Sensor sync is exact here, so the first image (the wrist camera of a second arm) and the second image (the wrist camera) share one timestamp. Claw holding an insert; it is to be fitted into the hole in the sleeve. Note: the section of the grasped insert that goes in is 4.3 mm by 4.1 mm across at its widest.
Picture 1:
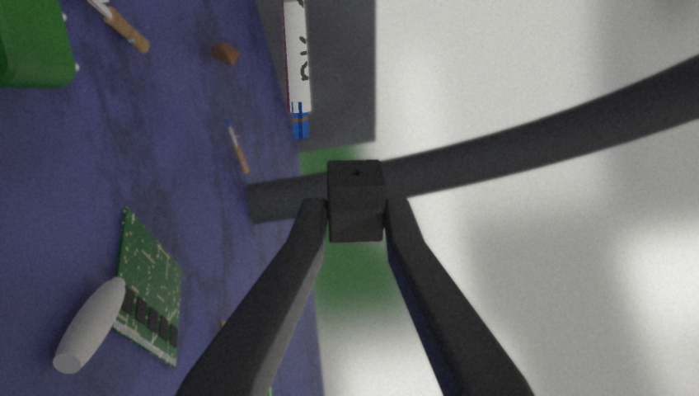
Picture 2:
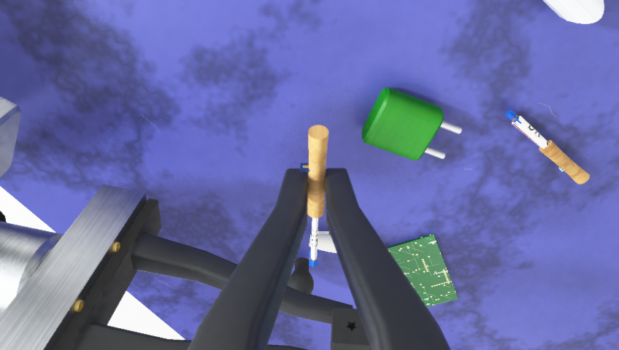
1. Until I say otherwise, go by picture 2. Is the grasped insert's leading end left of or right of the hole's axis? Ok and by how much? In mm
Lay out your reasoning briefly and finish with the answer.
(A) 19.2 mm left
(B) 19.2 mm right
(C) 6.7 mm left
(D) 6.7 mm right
Tip at (313, 264), hole at (351, 325)
Gap along the axis ≈ 22.6 mm
Pushed straight in, it lands at (313, 292)
Its miss has a component of 39.9 px left
Scale that way ≈ 2.08 px/mm
Offset = 39.9 / 2.08 = 19.2 mm
Final answer: A
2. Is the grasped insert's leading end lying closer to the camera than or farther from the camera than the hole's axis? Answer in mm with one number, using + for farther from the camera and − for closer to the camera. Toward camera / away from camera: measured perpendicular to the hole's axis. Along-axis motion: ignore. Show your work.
Picture 2: tip at (313, 264), hole at (351, 325)
Picture 1: tip at (300, 136), hole at (355, 172)
Let g be the gap along the axis, d the offset away from picture 2's camera, and s the offset to the right in picture 2
s ≈ -19.2 mm
In picture 2 it looks 24.0 mm out along the axis: 0.5 g + 0.86 d + 0.08 s = 24.0
In picture 1 it looks 9.5 mm out along the axis: 0.87 g - 0.03 d + 0.5 s = 9.5
Solving: g = 22.5 mm, d = 16.6 mm
Final answer: 16.6
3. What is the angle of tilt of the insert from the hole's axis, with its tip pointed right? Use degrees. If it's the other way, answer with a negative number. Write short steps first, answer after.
Tip at (313, 264)
50 mm back along its center line: (316, 184)
If it were straight, that would be at (313, 184)
The difference has a component of 2.9 px right
At about 2.57 px/mm, that's 2.9 / 2.57 = 1.1 mm
Its rear end leans asin(1.1 / 50) = 1° that way, so its tip points left
Final answer: -1
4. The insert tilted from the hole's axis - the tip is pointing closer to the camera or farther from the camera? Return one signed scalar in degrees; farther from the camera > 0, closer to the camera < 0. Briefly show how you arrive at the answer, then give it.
If it were straight, the insert would be seen about 38° from end-on
It's seen about 38° from end-on
Its rear end leans 38 - 38 = 0°
Final answer: 0
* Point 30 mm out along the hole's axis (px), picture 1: (356, 85)
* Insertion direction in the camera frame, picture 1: [-0.01, 0.84, 0.54]
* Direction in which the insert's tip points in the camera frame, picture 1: [0.00, 0.85, 0.53]
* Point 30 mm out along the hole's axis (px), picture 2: (356, 288)
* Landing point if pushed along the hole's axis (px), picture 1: (304, 205)
